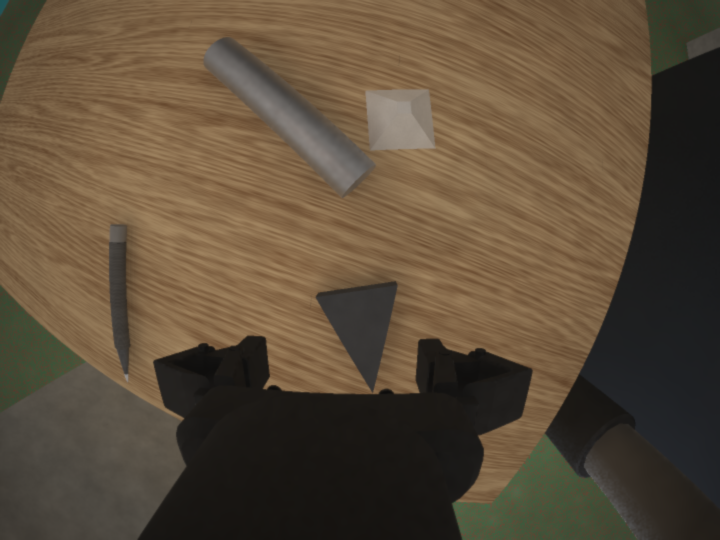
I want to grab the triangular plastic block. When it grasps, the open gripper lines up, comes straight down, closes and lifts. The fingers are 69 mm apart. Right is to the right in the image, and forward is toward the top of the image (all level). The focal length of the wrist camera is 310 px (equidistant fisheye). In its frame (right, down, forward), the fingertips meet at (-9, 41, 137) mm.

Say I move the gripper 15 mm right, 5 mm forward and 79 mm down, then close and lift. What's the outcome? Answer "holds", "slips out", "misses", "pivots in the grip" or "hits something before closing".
hits something before closing

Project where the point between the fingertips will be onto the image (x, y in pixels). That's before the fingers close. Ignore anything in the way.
(371, 305)
